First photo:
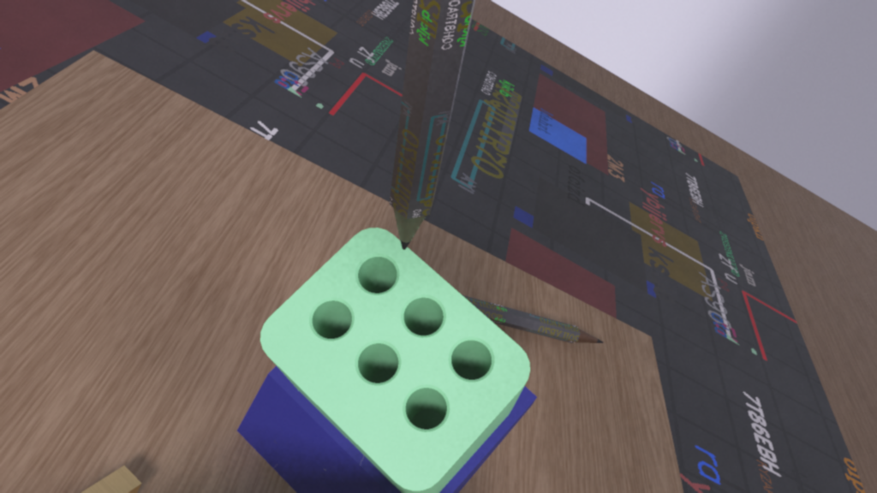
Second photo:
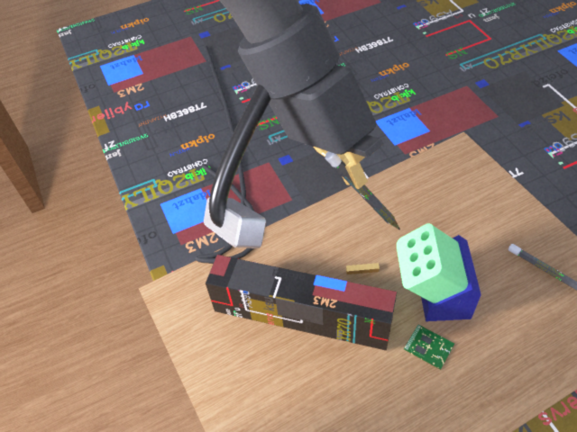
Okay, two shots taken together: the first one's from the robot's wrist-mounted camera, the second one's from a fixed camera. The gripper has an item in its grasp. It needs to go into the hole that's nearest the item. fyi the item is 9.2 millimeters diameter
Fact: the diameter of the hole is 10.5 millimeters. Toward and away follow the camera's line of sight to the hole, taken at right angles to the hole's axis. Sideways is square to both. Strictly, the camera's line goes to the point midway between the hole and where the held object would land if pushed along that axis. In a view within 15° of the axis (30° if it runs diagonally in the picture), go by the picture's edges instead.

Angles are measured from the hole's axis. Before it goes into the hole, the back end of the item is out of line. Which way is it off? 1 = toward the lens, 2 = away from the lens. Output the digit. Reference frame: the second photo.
1
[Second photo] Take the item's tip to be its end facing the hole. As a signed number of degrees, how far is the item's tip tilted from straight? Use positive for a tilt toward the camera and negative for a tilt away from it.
-6°
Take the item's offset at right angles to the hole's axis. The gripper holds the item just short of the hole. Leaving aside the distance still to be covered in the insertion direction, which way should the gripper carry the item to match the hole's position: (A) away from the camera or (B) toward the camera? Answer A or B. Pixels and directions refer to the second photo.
B
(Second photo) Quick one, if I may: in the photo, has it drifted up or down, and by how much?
Up, 2 mm
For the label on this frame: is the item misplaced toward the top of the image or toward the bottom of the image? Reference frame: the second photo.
Top
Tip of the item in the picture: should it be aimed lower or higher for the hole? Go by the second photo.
higher
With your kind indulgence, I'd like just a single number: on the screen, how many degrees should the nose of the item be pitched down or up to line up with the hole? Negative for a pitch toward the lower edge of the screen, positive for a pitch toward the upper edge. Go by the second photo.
+10°
